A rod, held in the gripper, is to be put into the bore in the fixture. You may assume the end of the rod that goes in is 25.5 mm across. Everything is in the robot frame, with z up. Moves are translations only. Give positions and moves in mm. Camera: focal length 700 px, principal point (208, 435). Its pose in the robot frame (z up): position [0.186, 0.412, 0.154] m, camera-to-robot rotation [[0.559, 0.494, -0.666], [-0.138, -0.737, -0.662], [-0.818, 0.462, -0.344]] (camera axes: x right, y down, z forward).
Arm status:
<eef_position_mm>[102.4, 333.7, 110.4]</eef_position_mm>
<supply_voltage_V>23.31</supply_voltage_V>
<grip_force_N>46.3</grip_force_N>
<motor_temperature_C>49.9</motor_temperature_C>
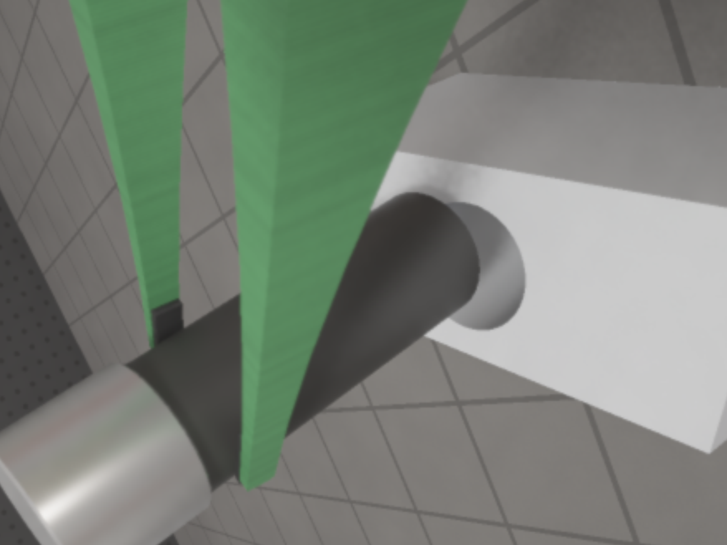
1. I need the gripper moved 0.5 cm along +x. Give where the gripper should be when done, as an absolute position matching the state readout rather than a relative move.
[107.4, 333.7, 110.4]
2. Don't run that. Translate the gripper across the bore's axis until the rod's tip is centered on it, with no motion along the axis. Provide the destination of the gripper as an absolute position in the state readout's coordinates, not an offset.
[108.7, 330.5, 110.4]
